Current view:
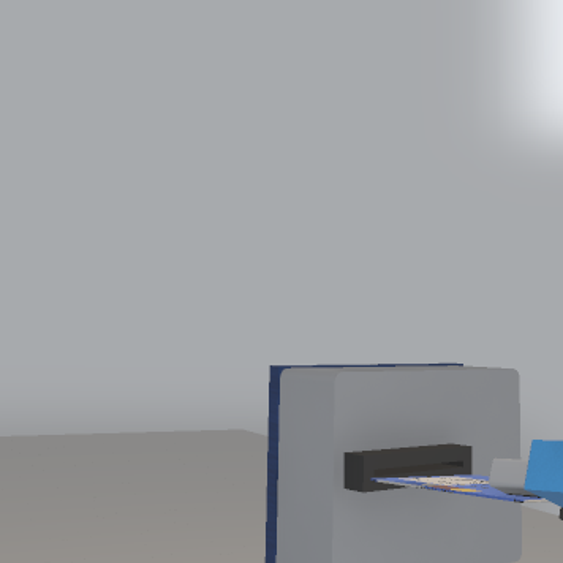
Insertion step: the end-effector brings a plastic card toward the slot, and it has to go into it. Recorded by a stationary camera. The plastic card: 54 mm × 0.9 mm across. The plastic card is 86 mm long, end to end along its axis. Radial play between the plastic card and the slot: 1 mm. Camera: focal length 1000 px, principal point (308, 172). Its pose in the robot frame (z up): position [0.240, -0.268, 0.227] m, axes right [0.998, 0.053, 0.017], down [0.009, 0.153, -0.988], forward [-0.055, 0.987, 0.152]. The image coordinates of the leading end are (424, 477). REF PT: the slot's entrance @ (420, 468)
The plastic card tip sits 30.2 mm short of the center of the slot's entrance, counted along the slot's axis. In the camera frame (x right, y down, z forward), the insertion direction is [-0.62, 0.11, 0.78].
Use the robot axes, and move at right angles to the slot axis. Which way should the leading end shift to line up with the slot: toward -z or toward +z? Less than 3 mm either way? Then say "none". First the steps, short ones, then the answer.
Move toward the bottom of the picture ≈ -3.5 mm, along [-0.14, -0.13, -0.98]
Move away from the viewer ≈ 27.5 mm, along [0.74, 0.65, -0.19]
z: -3.5 × -0.98 + 27.5 × -0.19 = -1.8 mm
Answer: none
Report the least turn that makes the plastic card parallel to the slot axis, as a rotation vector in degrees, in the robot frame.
[2, 2, 7]
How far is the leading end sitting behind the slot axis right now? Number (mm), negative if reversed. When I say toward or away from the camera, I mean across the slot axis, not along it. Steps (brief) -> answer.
Leading end at (424, 477), slot at (420, 468)
Gap along the axis ≈ 30.2 mm
Pushed straight in, it lands at (374, 468)
Its miss has a component of 45.1 px toward the viewer
Scale that way ≈ 1.64 px/mm
Offset = 45.1 / 1.64 = 27.5 mm
Answer: -27.5
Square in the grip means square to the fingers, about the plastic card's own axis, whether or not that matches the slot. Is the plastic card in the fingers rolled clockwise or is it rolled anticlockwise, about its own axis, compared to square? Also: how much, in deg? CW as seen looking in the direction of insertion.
Anticlockwise, 19°
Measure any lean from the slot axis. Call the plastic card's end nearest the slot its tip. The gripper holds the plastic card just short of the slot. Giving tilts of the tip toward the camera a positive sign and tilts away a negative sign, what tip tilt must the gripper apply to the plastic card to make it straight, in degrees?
+7°
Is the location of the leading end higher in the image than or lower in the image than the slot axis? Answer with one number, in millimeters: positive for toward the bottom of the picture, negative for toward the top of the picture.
3.5
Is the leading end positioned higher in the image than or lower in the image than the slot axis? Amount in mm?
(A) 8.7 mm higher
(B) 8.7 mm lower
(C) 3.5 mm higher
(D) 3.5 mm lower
D
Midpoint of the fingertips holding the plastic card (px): (536, 493)
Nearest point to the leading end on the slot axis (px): (470, 476)
